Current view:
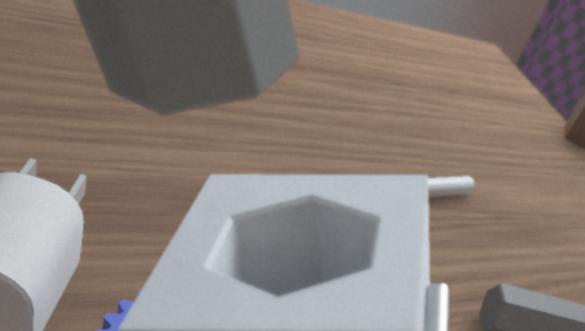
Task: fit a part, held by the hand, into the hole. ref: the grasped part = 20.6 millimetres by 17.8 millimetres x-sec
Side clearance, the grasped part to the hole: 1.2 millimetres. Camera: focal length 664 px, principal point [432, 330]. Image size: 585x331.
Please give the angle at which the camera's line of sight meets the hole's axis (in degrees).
58.0°

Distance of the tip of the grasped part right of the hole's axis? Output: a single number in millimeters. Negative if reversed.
-6

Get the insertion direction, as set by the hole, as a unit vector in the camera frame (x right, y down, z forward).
[0.01, 0.76, 0.65]

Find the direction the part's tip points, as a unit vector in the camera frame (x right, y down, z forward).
[0.09, 0.76, 0.65]

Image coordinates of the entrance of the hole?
[296, 240]

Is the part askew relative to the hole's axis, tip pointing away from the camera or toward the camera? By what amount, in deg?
toward, 1.4°

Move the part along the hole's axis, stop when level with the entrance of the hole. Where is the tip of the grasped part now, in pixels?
[246, 245]

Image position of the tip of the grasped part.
[208, 80]

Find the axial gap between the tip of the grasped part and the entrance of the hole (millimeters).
22 mm

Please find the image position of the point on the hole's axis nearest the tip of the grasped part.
[268, 75]

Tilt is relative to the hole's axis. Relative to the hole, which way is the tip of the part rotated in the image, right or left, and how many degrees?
Right, 4.3 degrees

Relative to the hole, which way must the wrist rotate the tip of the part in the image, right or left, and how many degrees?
Left, 4.3 degrees

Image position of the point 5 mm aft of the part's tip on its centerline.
[194, 32]

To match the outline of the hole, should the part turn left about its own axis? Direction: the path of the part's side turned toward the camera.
no

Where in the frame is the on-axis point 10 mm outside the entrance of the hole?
[284, 171]
